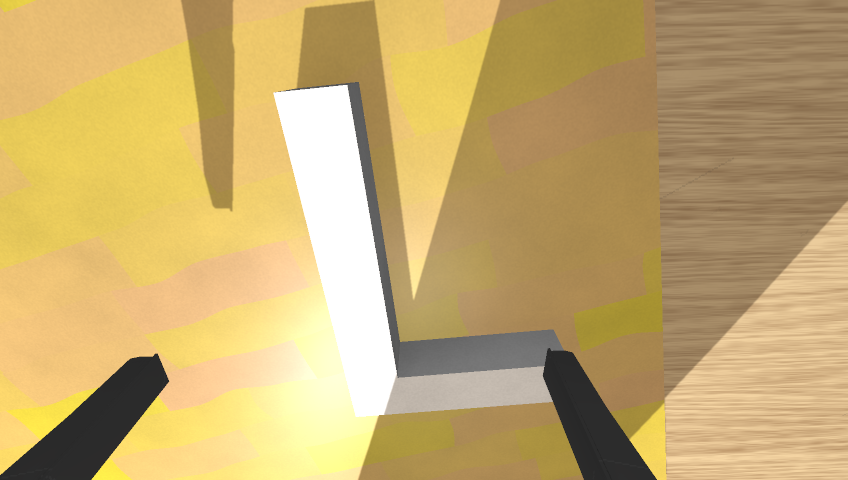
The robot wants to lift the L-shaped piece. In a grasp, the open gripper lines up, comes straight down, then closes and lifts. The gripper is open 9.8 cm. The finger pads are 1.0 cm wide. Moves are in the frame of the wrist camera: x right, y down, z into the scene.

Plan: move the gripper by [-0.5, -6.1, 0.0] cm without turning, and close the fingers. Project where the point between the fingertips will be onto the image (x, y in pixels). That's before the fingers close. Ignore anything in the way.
[334, 128]

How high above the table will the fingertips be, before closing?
0.9 cm

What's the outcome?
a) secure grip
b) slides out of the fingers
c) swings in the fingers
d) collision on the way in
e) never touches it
a
